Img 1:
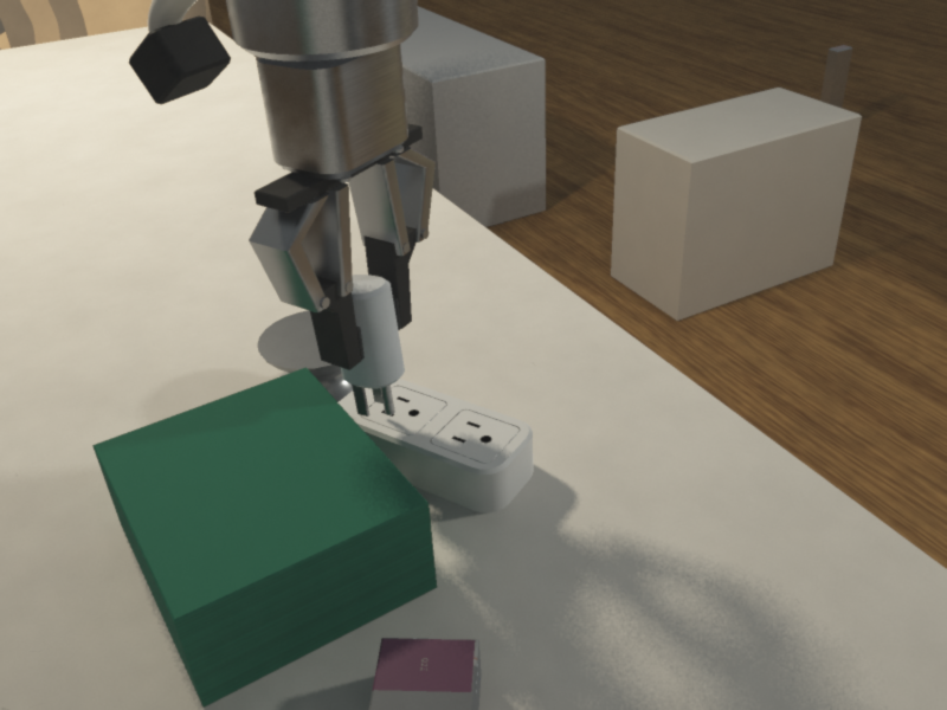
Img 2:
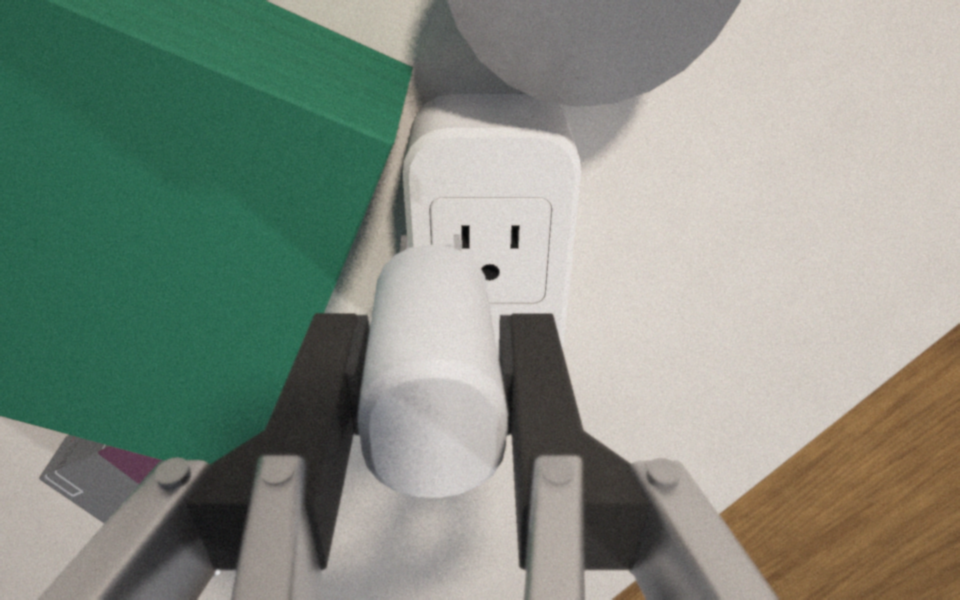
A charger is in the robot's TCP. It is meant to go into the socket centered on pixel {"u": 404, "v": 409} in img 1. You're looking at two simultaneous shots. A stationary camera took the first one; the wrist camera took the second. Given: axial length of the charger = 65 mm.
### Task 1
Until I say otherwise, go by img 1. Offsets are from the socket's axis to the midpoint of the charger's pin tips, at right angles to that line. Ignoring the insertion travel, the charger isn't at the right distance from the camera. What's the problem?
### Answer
It's too close to the camera.

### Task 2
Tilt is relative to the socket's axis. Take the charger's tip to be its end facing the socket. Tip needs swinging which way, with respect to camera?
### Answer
Away from the camera.

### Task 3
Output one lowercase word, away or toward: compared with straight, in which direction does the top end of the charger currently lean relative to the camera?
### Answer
away

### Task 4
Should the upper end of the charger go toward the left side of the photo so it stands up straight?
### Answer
No

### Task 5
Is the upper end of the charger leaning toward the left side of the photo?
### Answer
Yes

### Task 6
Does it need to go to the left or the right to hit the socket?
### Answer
right
